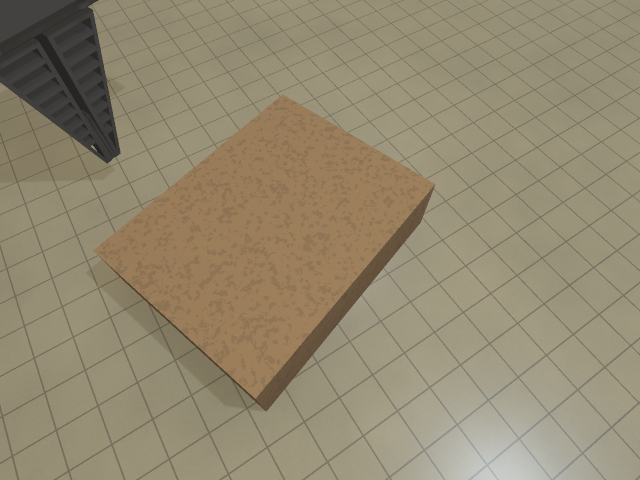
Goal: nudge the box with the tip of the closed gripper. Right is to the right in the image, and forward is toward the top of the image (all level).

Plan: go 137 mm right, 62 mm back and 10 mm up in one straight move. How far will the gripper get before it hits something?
About 46 mm
